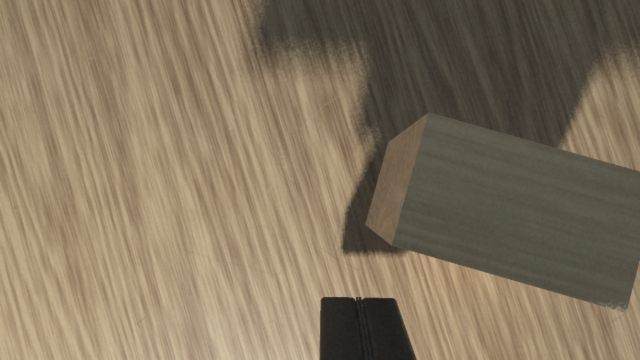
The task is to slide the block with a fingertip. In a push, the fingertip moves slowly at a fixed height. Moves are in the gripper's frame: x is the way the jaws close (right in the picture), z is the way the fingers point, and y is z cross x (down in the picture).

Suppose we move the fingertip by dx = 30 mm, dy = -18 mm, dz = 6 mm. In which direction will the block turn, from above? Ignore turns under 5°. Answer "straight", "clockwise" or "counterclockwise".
counterclockwise

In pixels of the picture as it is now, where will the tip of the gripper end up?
[470, 244]
